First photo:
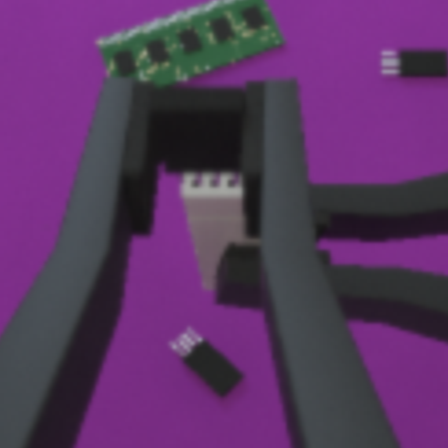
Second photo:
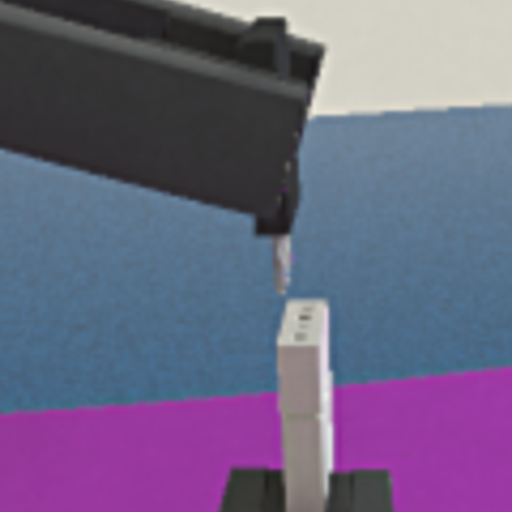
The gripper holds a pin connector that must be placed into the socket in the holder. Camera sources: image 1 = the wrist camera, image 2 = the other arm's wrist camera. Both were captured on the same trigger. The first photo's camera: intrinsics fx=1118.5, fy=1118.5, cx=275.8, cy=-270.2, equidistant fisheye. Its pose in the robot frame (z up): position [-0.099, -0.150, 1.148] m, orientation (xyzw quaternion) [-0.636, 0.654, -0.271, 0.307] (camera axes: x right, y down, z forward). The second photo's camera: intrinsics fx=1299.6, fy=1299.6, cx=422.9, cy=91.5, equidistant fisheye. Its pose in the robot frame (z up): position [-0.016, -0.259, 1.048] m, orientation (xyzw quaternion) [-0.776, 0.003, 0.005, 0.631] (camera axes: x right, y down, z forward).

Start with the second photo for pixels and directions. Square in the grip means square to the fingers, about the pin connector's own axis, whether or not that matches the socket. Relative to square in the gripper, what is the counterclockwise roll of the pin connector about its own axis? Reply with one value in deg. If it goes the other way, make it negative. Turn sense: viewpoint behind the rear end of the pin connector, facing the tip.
0

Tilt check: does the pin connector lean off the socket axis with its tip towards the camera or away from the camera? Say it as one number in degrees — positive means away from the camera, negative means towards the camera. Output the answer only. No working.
1

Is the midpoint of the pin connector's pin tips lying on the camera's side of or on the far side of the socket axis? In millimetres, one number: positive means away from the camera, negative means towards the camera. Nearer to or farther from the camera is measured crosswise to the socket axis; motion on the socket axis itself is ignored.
1.8

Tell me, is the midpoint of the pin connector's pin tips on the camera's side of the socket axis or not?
no

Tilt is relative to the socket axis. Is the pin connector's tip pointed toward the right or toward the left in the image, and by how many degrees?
Toward the right, 3°

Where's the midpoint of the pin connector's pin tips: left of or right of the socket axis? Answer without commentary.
left

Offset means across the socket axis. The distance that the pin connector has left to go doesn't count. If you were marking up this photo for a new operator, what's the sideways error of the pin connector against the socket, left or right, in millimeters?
Left, 1.7 mm

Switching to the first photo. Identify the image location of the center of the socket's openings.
[222, 182]

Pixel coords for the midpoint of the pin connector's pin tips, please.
[209, 182]

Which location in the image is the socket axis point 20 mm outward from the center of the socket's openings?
[213, 118]

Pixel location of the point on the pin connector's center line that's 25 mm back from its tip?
[197, 104]

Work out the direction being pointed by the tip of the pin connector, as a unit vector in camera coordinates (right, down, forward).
[0.01, 0.72, 0.69]

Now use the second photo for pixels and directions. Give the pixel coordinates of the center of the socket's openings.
[302, 321]

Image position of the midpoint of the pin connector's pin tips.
[284, 279]

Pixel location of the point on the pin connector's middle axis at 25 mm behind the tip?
[264, 43]

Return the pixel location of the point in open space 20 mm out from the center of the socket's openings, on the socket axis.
[296, 136]

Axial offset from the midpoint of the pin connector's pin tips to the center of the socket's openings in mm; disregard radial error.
4.2 mm

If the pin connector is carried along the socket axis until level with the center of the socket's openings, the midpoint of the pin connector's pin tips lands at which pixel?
[286, 315]

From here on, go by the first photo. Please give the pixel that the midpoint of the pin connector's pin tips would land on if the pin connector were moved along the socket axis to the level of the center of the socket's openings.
[211, 194]
